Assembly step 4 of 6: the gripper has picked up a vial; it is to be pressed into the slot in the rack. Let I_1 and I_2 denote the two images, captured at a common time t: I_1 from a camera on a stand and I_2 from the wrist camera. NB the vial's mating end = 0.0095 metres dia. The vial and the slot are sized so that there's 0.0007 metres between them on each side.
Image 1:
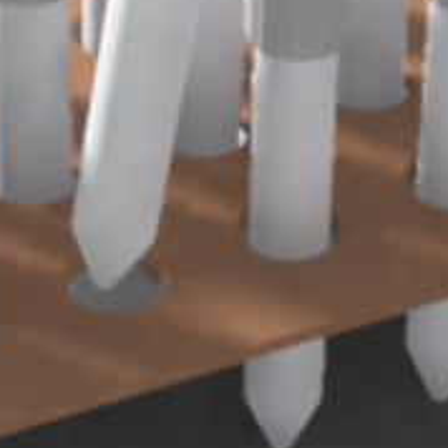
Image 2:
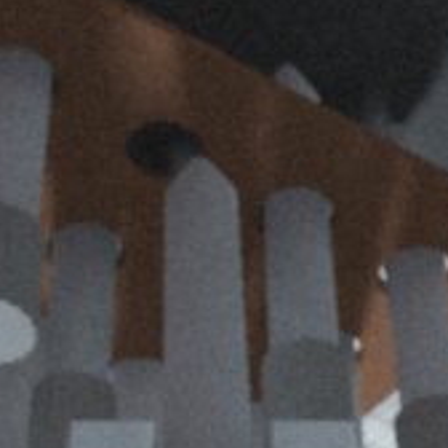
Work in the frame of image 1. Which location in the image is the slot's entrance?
[115, 278]

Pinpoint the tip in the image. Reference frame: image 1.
[104, 281]

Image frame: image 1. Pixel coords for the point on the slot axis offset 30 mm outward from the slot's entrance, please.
[114, 62]

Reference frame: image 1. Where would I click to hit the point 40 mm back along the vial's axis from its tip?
[153, 10]

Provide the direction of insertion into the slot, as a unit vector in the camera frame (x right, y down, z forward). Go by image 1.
[-0.04, 0.74, 0.67]

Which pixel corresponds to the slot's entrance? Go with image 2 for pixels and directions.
[163, 155]

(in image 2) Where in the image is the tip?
[199, 164]

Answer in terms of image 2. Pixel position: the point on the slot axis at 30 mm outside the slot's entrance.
[159, 319]

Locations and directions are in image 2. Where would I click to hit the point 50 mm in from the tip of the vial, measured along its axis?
[207, 419]

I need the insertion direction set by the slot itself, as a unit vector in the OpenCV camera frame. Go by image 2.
[-0.01, -0.80, 0.60]

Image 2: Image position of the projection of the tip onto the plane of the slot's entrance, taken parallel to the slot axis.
[199, 146]

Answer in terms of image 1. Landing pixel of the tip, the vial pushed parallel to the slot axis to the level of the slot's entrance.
[104, 306]

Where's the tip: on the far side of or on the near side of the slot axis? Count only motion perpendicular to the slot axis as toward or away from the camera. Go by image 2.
near side

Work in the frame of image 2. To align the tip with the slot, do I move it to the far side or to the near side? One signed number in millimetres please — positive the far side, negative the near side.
+1.8

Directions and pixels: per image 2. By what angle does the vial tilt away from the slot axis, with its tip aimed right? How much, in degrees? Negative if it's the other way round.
-1

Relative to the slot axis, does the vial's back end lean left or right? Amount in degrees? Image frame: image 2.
right, 1°

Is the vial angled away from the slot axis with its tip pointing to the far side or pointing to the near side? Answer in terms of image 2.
far side

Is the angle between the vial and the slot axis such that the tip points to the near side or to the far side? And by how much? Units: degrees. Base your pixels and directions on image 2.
far side, 10°
